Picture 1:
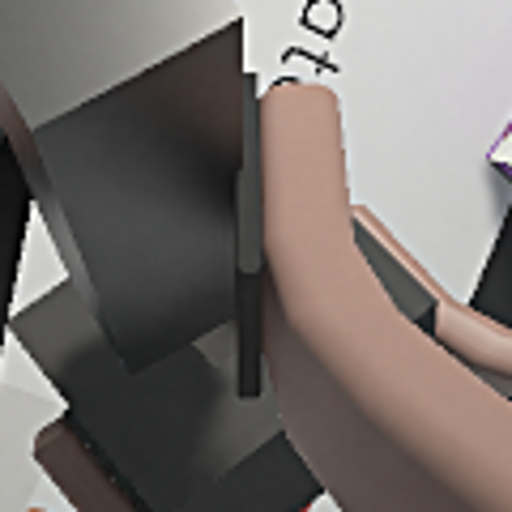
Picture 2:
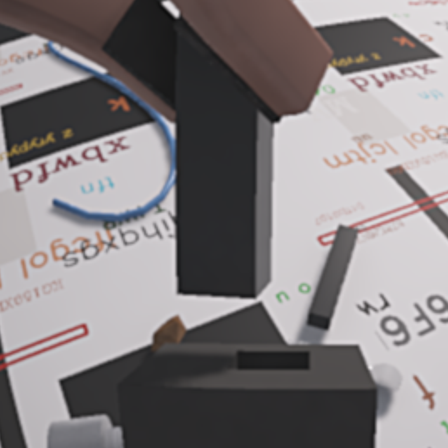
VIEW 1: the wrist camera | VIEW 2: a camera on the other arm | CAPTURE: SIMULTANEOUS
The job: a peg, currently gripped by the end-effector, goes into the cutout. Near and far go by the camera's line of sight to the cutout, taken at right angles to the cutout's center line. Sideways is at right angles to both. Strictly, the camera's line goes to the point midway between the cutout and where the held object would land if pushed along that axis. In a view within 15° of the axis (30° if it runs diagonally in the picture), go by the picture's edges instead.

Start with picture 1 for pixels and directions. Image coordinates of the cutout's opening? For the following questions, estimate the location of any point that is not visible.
(225,288)
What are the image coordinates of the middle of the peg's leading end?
(154,292)
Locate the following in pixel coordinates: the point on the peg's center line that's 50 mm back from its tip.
(105,92)
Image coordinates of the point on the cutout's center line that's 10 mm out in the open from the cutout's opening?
(214,255)
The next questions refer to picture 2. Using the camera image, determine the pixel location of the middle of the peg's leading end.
(226,287)
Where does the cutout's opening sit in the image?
(270,359)
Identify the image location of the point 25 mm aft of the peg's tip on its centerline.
(226,126)
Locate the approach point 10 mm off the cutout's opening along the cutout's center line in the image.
(270,297)
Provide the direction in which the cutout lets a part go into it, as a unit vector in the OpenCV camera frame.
[0.00, 0.99, 0.10]
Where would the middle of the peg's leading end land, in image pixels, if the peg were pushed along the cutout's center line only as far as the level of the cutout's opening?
(227,359)
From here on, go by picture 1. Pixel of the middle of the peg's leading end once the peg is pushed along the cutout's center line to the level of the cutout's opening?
(171,327)
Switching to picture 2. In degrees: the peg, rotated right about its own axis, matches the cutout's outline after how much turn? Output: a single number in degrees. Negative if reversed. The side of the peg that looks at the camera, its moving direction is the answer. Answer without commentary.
7.1
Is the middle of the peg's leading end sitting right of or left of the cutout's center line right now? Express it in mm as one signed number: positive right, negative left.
-6.8
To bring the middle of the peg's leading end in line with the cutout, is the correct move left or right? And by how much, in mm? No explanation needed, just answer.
Right, 6.8 mm
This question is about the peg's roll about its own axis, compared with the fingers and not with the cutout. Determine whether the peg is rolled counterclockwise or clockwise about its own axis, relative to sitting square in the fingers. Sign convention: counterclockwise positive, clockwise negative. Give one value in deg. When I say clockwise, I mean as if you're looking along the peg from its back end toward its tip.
32.0
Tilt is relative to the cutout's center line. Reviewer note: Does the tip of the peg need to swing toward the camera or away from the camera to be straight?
The tip needs to swing 7.0° toward the camera.
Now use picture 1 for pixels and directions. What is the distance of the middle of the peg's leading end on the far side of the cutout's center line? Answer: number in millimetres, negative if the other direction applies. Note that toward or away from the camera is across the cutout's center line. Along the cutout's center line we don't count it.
-1.9
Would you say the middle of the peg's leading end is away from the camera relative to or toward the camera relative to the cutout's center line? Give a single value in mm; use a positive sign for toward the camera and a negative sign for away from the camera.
1.9
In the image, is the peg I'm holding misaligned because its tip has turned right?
No
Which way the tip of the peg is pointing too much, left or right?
It points too much to the left.
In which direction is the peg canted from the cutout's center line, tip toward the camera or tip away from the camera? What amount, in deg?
Away, 6.2 degrees
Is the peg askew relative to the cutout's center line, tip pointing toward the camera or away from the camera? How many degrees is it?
Away, 6.2 degrees
